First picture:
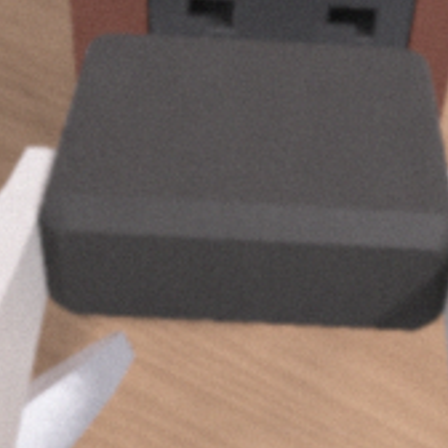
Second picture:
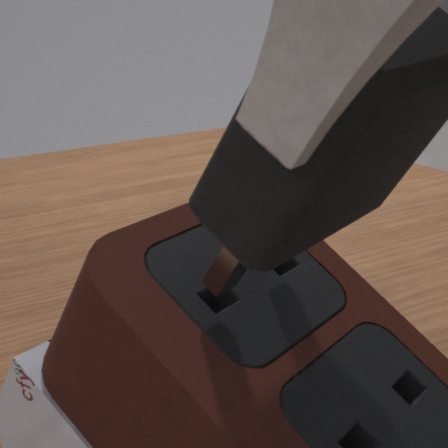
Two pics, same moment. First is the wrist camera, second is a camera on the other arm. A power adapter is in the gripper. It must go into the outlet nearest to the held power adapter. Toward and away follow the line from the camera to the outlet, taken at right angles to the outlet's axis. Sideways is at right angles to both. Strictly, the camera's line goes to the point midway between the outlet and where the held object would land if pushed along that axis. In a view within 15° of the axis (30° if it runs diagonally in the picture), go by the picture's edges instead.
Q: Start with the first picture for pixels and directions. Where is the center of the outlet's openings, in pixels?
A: (280,18)

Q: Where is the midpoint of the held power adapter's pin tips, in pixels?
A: (260,30)

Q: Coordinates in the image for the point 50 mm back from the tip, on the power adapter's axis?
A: (248,258)

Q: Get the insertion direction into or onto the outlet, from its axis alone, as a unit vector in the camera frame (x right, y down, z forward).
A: [0.02, -0.65, 0.76]

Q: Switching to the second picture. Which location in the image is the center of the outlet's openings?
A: (252,278)

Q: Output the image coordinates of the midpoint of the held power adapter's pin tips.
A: (252,266)

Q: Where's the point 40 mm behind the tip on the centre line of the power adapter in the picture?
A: (359,105)

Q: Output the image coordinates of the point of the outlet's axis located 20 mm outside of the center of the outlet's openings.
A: (298,209)

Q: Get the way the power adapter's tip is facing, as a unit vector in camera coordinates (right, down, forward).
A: [-0.42, 0.65, 0.63]

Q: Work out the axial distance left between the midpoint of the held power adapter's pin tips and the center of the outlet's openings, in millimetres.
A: 4.6 mm

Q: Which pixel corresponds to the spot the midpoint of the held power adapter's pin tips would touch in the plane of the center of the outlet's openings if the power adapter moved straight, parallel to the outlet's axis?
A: (242,281)

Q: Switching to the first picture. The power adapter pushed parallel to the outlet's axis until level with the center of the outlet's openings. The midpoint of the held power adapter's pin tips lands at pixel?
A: (261,14)

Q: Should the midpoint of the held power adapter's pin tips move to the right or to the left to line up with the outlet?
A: right

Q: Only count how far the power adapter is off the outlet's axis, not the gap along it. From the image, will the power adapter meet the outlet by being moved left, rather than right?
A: No

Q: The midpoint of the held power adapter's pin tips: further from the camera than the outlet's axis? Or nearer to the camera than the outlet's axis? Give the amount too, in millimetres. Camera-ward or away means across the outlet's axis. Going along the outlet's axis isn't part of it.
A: nearer, 0.6 mm

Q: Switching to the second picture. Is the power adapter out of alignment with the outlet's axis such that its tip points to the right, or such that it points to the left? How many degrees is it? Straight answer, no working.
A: 0°
